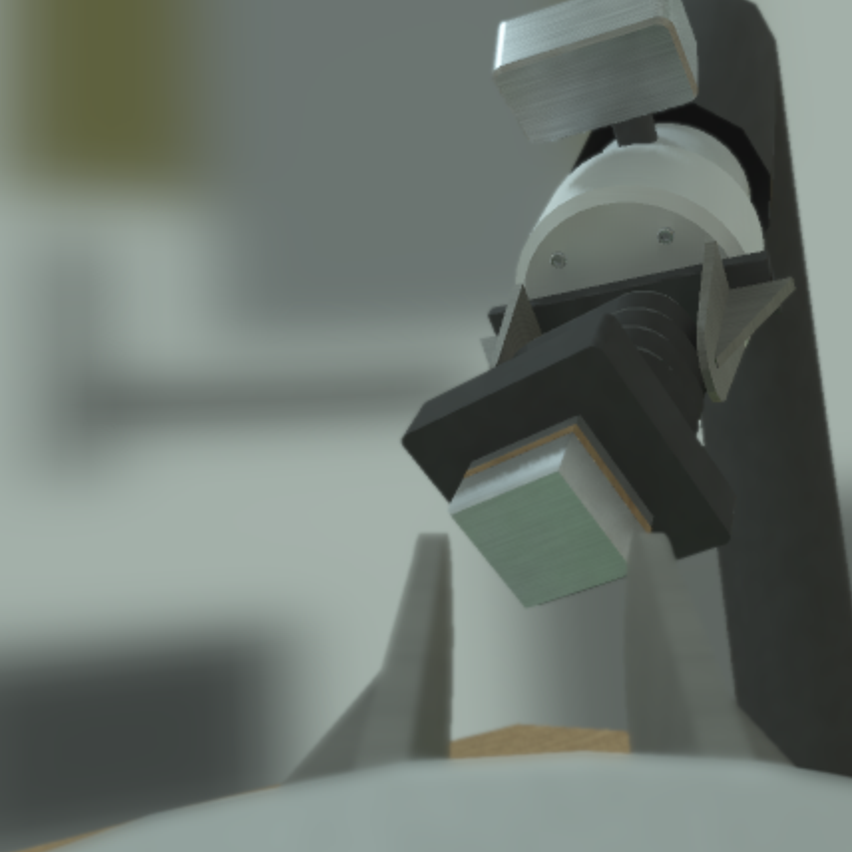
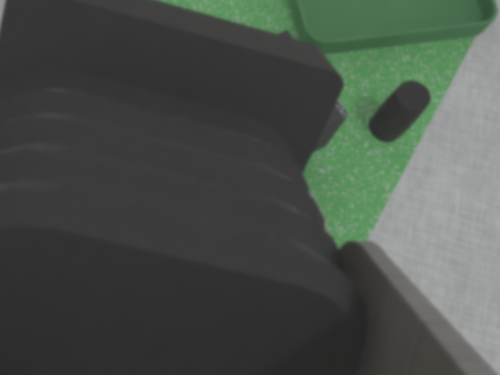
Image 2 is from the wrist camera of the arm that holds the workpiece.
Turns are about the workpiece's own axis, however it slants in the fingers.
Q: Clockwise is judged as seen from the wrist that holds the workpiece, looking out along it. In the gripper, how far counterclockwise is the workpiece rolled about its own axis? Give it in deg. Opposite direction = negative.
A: -15.6
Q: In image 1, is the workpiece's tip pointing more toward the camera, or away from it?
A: Toward
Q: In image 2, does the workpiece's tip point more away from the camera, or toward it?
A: Away
